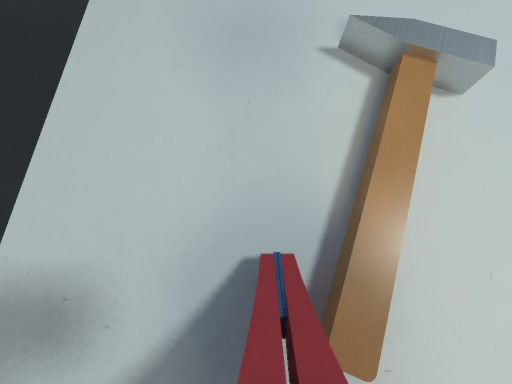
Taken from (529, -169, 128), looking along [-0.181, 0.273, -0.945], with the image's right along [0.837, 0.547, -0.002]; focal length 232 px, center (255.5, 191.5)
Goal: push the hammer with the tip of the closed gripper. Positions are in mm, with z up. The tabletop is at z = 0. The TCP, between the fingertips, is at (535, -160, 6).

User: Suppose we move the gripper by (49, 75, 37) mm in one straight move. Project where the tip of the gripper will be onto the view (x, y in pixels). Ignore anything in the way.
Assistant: (484, 166)

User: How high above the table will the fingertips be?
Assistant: 43 mm

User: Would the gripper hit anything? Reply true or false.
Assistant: true

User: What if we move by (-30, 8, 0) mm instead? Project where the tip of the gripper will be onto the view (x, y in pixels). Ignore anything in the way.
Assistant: (236, 217)
